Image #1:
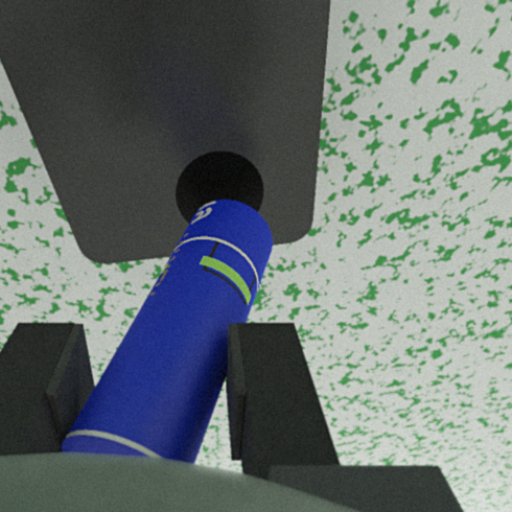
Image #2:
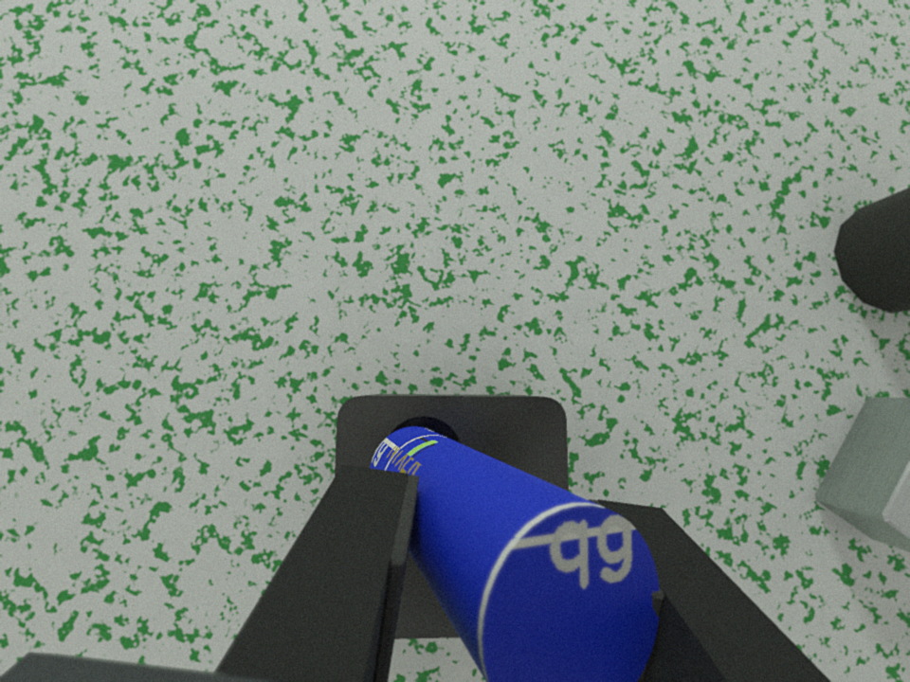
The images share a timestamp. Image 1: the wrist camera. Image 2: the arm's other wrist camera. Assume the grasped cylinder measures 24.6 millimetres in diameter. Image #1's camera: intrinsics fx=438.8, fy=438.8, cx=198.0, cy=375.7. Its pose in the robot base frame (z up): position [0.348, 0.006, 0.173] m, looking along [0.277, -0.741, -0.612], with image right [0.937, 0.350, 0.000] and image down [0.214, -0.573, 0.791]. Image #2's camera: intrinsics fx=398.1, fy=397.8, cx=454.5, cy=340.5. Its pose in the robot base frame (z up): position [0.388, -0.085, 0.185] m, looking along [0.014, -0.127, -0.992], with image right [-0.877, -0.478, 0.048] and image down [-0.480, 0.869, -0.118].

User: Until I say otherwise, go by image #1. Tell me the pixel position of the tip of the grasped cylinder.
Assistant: [230, 240]
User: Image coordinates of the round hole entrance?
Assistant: [219, 195]
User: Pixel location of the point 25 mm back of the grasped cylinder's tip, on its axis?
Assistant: [203, 296]
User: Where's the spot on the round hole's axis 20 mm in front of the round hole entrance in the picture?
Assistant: [221, 232]
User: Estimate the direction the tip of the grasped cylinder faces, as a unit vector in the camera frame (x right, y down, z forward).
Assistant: [0.31, -0.76, 0.57]
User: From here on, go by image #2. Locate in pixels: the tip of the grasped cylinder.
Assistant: [412, 469]
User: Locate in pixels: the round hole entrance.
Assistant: [422, 456]
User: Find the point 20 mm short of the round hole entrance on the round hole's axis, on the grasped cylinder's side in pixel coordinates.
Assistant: [420, 468]
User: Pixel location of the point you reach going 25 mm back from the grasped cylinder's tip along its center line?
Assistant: [439, 493]
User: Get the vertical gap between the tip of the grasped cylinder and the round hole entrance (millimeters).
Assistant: 23.5 mm
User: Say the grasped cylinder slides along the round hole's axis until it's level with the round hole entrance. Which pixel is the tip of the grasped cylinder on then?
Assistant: [416, 455]
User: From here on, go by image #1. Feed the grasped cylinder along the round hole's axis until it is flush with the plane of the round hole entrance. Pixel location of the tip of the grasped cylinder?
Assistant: [227, 195]
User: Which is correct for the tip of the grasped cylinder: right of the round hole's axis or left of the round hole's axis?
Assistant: right
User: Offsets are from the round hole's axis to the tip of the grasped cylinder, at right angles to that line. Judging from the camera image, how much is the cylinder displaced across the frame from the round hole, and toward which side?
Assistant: 2.4 mm toward the right
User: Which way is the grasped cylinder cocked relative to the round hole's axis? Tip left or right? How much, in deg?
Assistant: right, 18.1 deg
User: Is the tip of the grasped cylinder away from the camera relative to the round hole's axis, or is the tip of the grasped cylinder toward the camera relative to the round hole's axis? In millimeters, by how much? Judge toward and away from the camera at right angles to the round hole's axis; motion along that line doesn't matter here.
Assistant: away, 0.3 mm
